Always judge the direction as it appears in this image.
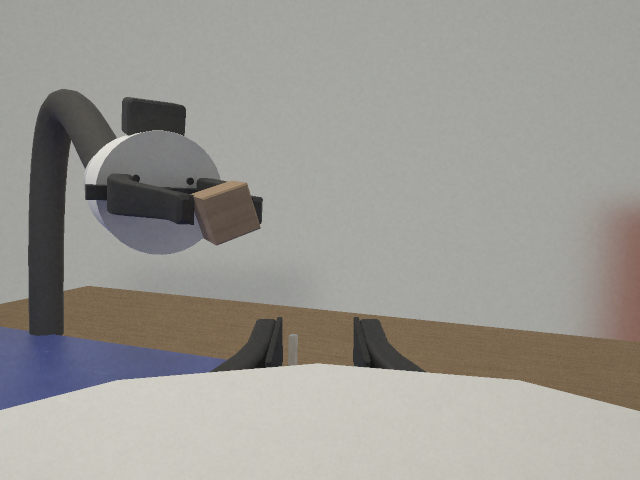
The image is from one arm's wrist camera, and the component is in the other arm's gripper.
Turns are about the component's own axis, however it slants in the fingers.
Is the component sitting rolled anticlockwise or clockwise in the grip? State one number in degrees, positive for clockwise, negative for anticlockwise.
-21

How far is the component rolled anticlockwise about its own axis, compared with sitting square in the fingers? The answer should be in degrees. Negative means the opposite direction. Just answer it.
21
